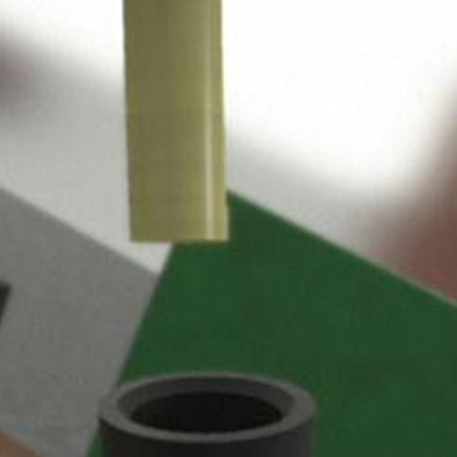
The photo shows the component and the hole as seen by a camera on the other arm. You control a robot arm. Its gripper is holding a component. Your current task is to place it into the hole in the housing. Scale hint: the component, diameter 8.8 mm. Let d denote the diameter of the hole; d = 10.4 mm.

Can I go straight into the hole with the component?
Not yet. Tilt the component's rear end 9.8° closer to the camera, pivoting on its leading end. Move the component 2.0 mm right and 23.1 mm closer to the camera. Then slide it straight in.
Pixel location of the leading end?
(178, 241)
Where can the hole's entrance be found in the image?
(206, 402)
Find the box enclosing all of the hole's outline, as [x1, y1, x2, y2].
[129, 379, 283, 428]
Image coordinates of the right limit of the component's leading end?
(226, 240)
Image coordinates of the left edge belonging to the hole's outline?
(129, 403)
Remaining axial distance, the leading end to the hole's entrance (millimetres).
7.6 mm
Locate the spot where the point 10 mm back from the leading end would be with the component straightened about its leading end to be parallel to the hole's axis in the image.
(175, 122)
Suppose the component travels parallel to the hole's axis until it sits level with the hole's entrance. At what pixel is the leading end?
(179, 324)
